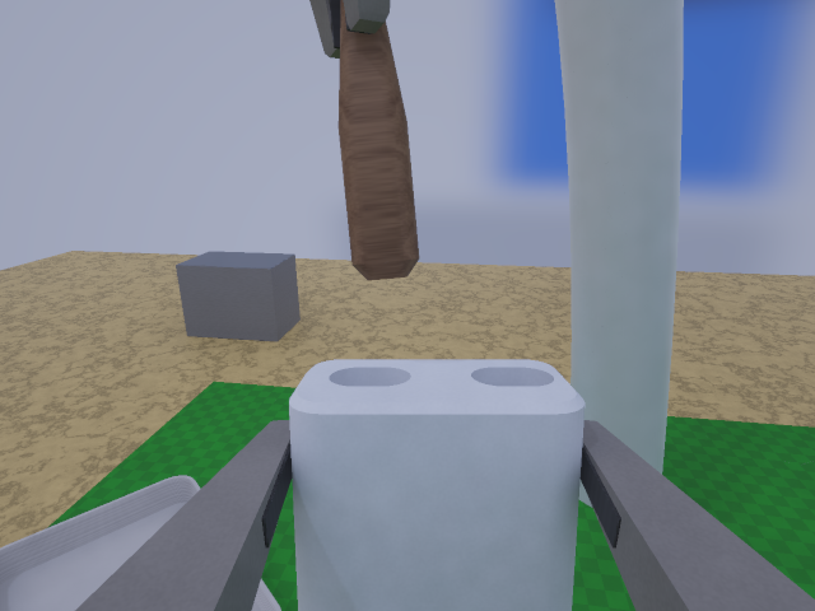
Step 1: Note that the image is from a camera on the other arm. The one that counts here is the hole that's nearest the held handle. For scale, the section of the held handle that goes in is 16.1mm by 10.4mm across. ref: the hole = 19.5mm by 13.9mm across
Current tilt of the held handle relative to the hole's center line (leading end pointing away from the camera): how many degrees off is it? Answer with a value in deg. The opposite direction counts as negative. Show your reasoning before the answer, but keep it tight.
Leading end at (387, 278)
50 mm back along its center line: (366, 61)
If it were straight, that would be at (385, 53)
The difference has a component of 6.6 px away from the camera
At about 1.4 px/mm, that's 6.6 / 1.4 = 4.7 mm
Its back end leans asin(4.7 / 50) = 5° that way, so its leading end points toward the camera
Final answer: -5

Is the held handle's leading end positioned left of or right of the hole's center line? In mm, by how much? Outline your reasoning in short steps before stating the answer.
Leading end at (387, 278), hole at (370, 376)
Gap along the axis ≈ 23.1 mm
Pushed straight in, it lands at (388, 371)
Its miss has a component of 18.0 px right
Scale that way ≈ 4.13 px/mm
Offset = 18.0 / 4.13 = 4.4 mm
Final answer: Right, 4.4 mm

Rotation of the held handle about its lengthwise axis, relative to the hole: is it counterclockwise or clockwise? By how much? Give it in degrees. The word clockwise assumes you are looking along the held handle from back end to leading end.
Clockwise, 1°

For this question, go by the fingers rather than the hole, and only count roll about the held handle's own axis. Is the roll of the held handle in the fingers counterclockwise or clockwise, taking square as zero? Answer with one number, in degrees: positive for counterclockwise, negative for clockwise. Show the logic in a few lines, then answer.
Across its leading end, its midline runs from (367, 280) to (407, 276)
Square in the fingers, that would run from (368, 280) to (405, 276)
So it's rolled about 29° clockwise
Final answer: -29

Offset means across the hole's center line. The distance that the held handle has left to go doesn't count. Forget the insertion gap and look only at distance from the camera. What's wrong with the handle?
Too far from the camera.

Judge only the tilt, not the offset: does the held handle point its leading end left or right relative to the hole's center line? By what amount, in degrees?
Right, 5°

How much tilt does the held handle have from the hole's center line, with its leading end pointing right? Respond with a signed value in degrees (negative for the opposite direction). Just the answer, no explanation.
+5

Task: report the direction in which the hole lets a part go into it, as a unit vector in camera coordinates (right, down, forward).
[0.00, 0.99, 0.17]

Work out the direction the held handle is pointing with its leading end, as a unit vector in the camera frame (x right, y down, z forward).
[0.09, 0.99, 0.08]
